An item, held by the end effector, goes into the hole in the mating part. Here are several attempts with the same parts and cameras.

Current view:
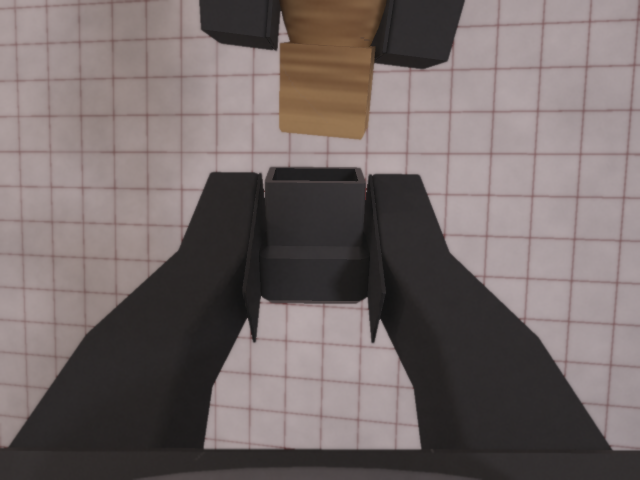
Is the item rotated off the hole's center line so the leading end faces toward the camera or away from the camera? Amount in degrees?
away, 2 deg
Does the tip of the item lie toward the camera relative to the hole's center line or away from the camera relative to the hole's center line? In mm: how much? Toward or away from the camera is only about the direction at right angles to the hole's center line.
away, 0.2 mm
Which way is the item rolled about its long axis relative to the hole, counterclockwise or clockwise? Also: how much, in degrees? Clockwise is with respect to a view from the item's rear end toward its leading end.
clockwise, 12 deg
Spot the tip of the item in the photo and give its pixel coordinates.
x=324, y=131
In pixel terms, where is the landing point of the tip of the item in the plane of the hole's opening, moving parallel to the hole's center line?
x=323, y=174
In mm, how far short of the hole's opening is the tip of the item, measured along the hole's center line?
7.5 mm

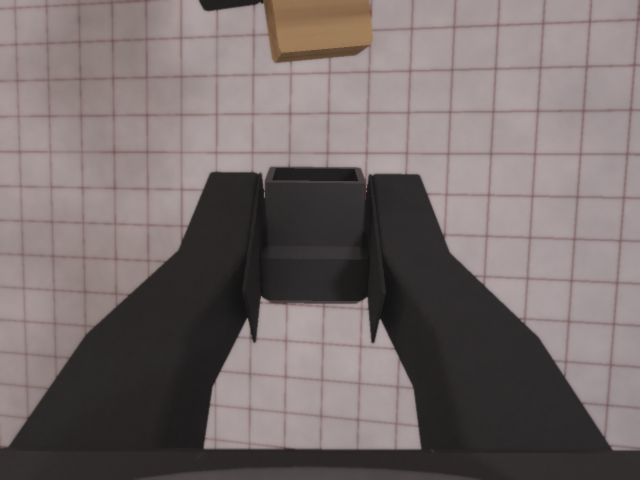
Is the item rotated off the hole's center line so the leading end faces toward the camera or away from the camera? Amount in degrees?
toward, 12 deg
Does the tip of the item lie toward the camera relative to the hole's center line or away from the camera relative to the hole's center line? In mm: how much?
toward, 3.8 mm
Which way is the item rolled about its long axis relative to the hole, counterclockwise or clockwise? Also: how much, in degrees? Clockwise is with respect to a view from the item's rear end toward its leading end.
counterclockwise, 14 deg
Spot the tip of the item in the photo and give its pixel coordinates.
x=321, y=54
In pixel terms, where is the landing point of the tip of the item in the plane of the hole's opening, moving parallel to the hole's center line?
x=319, y=180
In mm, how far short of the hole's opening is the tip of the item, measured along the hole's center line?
19.9 mm

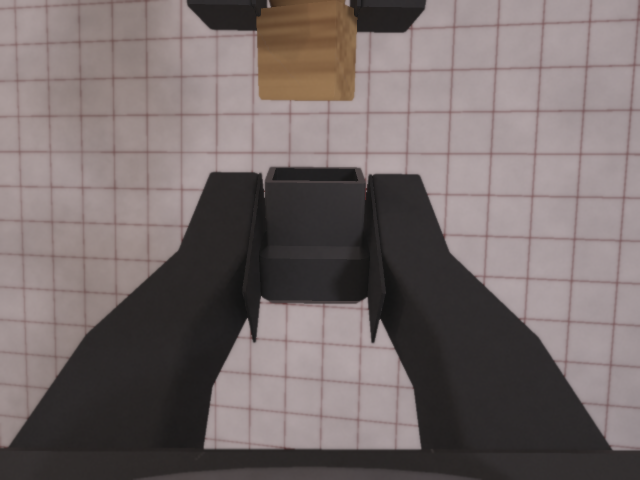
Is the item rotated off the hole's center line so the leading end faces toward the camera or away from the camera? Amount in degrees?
toward, 7 deg
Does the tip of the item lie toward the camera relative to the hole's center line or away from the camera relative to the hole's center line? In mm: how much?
0.0 mm
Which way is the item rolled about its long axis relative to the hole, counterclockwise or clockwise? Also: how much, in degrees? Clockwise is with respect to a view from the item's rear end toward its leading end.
clockwise, 29 deg
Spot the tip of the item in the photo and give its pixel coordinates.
x=306, y=100
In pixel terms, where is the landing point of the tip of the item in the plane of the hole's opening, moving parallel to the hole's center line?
x=306, y=174
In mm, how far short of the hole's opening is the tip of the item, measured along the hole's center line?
12.6 mm

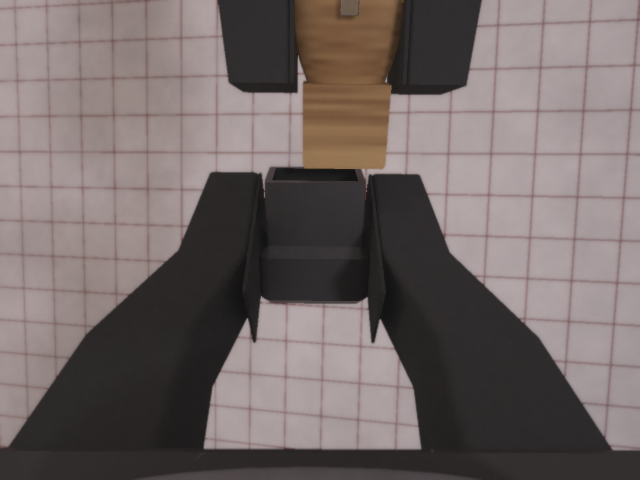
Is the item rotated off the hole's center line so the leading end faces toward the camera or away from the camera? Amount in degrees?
0 deg
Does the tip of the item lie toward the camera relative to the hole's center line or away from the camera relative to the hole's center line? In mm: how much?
away, 1.0 mm
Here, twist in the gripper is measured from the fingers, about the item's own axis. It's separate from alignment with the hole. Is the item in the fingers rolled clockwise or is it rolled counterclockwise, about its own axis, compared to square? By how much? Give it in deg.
0 deg
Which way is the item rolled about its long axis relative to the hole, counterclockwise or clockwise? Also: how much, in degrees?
0 deg
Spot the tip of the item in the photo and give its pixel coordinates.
x=342, y=163
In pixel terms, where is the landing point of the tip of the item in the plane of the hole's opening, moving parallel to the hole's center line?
x=342, y=173
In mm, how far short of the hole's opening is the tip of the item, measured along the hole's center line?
1.8 mm

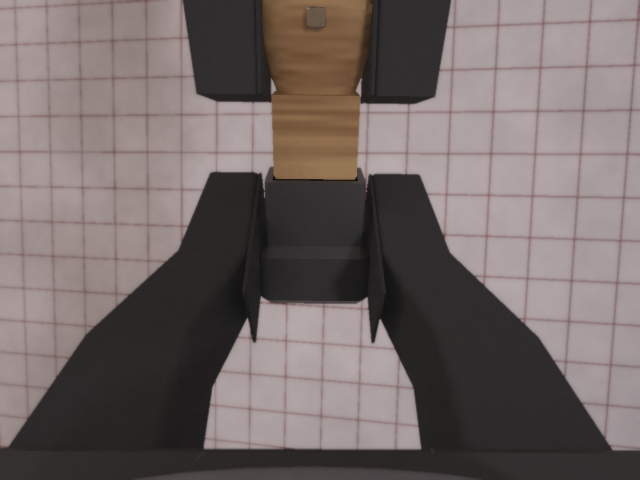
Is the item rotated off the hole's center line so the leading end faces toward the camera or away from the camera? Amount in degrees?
0 deg
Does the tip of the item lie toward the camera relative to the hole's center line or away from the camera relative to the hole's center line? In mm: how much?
0.0 mm
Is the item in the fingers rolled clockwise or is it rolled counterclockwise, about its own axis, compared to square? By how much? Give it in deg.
0 deg
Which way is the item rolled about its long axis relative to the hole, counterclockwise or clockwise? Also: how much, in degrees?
0 deg
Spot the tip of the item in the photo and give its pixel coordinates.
x=315, y=173
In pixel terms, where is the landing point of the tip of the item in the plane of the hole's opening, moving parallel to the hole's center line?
x=315, y=174
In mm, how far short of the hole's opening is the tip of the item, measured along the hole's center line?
0.1 mm

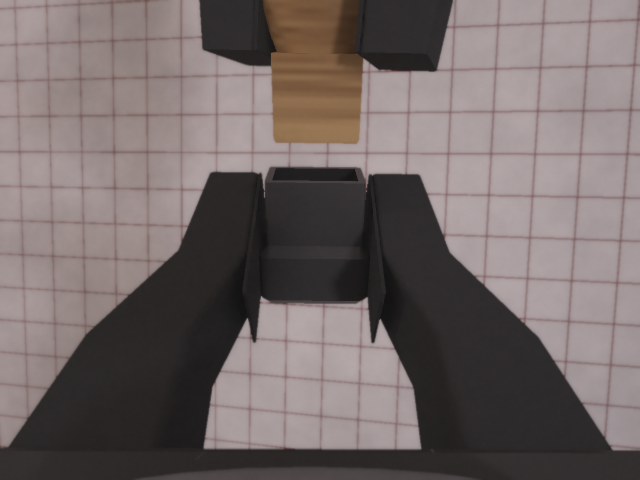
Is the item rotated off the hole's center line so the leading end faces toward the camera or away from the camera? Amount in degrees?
0 deg
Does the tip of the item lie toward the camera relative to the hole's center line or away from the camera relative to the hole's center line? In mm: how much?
0.0 mm
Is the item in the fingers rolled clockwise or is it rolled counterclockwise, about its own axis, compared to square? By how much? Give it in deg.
counterclockwise, 20 deg
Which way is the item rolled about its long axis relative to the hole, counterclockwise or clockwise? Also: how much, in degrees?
0 deg
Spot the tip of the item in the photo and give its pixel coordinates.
x=316, y=139
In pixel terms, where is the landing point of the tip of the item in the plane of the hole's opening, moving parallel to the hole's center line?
x=316, y=174
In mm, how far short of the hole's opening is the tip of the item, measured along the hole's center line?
6.3 mm

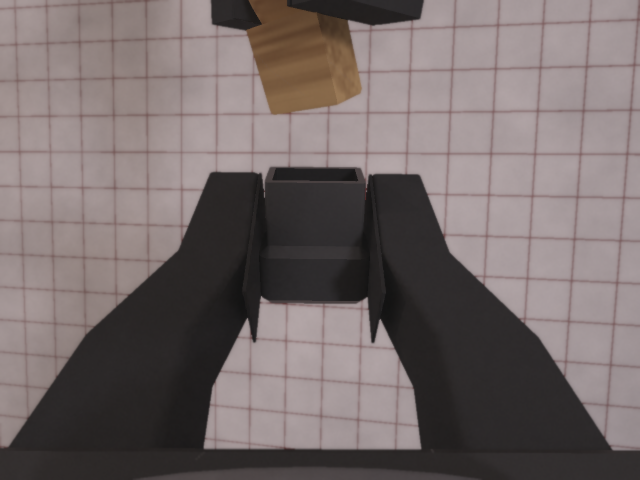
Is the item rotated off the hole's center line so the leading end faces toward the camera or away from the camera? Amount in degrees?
away, 1 deg
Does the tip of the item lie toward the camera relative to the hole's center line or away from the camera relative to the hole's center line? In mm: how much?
toward, 0.2 mm
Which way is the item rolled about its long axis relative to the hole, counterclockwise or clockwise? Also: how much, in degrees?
clockwise, 36 deg
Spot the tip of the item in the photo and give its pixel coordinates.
x=316, y=104
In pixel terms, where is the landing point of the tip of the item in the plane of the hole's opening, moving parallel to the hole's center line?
x=315, y=174
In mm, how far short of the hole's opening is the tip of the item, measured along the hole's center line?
12.0 mm

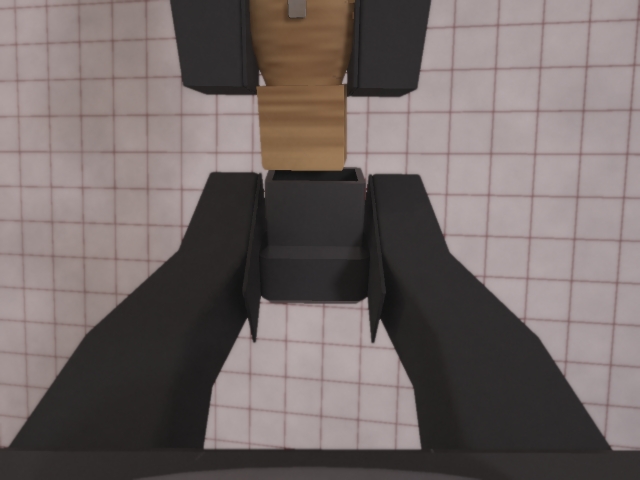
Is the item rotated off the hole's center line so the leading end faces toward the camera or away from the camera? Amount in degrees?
toward, 3 deg
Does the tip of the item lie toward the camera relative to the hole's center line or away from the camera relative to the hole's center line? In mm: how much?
away, 0.7 mm
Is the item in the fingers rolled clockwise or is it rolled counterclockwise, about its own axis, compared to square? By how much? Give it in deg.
clockwise, 8 deg
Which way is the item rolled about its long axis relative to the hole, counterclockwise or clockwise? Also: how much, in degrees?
clockwise, 8 deg
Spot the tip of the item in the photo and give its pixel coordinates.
x=305, y=166
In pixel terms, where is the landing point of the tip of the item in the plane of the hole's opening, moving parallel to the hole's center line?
x=305, y=173
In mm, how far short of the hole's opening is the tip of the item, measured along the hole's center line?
1.3 mm
